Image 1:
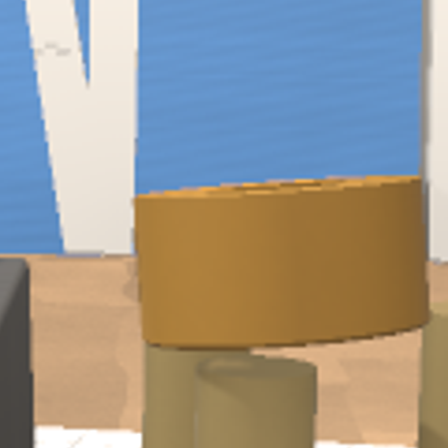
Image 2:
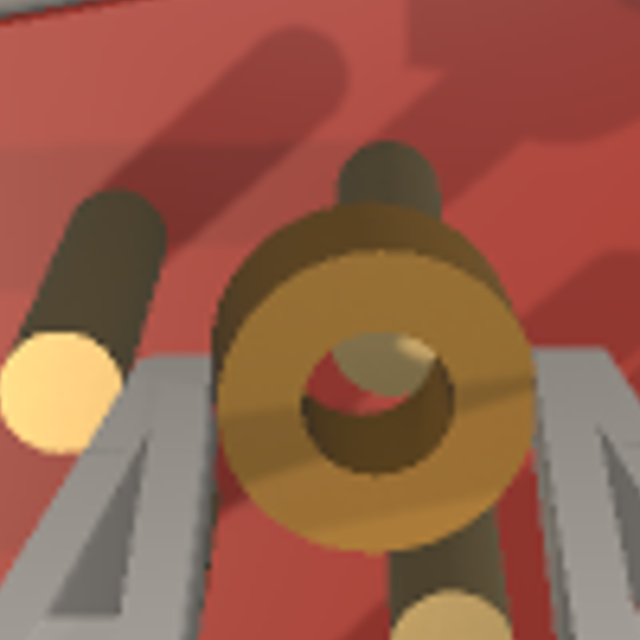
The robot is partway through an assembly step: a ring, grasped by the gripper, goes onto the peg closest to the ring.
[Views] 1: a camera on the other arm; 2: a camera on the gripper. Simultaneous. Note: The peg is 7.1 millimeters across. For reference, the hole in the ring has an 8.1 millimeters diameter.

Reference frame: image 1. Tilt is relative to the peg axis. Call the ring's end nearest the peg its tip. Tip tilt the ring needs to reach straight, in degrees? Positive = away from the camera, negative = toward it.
+4°
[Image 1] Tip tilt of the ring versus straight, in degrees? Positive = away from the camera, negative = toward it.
-4°
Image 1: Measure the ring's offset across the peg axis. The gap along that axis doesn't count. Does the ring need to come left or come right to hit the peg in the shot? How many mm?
Left, 1.7 mm
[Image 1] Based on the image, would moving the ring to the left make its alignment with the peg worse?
No
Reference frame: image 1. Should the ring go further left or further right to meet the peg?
left
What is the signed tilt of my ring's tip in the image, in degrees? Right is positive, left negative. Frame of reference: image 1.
6°
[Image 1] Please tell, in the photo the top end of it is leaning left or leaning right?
left
